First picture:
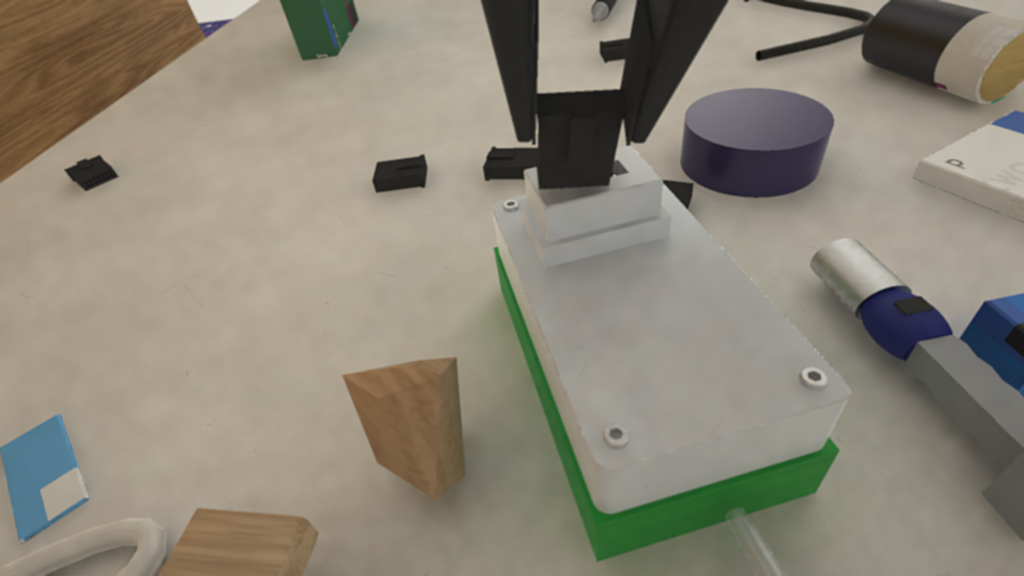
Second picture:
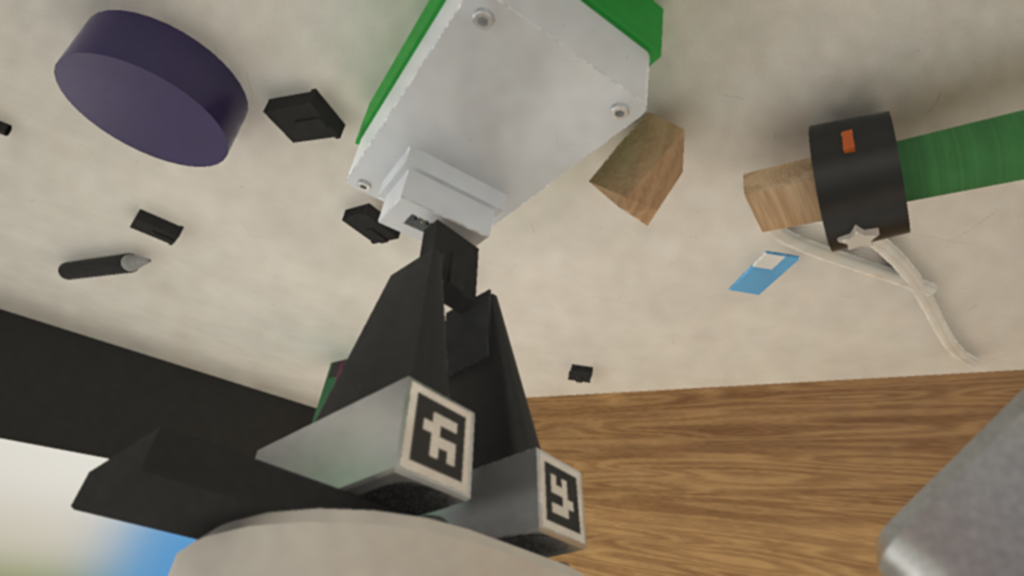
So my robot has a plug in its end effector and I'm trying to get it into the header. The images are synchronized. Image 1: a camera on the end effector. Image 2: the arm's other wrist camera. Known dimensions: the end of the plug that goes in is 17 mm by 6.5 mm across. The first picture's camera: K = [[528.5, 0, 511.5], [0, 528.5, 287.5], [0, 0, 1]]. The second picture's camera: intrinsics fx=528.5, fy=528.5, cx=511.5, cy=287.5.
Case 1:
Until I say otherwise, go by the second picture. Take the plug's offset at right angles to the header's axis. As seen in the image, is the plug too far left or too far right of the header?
Too far right

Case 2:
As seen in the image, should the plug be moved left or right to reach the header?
Left

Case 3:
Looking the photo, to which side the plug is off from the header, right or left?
Right

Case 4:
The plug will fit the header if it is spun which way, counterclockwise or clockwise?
counterclockwise

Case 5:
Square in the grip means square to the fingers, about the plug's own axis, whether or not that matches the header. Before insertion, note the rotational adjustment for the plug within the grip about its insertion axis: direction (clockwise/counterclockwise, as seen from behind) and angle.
Clockwise, 4.9°

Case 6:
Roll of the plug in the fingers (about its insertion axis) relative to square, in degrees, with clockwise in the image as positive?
-4.9°

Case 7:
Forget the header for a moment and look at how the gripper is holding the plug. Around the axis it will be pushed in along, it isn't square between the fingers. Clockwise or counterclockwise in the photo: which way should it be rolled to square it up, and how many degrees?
clockwise, 4.9 degrees

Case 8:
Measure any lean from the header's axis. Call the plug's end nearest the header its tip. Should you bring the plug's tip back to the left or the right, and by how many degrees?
The right, 4.6°

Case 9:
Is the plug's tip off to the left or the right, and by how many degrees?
The left, 4.6°

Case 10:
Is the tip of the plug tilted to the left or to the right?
The tip is tilted to the left.

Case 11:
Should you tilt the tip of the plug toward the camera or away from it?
toward

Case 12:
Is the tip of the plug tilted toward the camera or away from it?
away

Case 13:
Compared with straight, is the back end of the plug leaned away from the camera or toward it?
Toward the camera
